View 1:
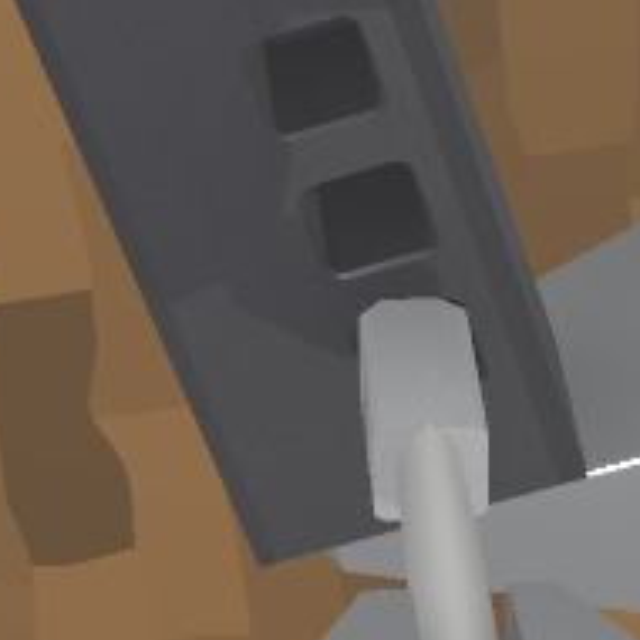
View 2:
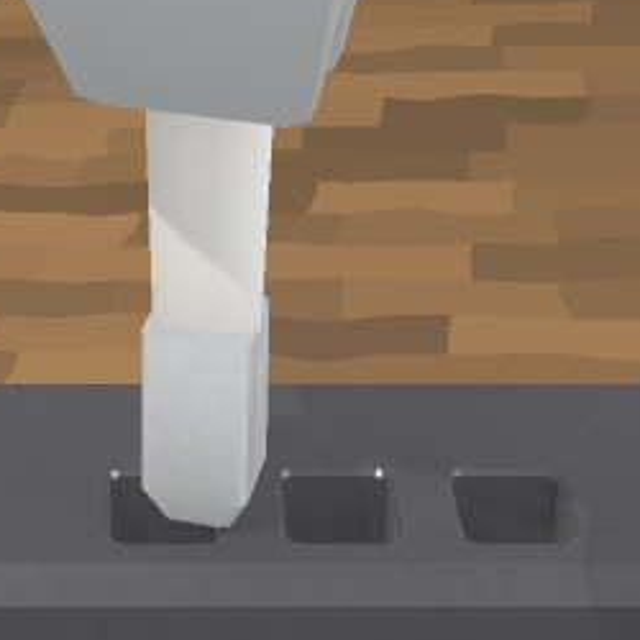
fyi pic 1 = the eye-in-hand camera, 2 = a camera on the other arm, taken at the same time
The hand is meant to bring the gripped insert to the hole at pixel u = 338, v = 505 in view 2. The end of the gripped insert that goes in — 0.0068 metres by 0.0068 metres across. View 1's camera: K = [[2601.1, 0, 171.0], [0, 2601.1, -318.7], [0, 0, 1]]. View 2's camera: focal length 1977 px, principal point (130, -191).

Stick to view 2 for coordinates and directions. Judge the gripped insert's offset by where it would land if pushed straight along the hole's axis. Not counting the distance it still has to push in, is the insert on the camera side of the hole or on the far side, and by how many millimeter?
On the camera side, 0.8 mm.
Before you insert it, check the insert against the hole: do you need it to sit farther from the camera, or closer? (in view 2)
Farther
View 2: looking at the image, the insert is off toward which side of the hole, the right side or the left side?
the left side
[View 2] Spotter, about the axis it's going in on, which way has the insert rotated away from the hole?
Clockwise
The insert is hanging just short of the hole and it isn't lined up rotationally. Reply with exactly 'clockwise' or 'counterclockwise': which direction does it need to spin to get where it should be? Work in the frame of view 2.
counterclockwise
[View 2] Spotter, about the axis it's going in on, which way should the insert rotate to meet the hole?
Counterclockwise
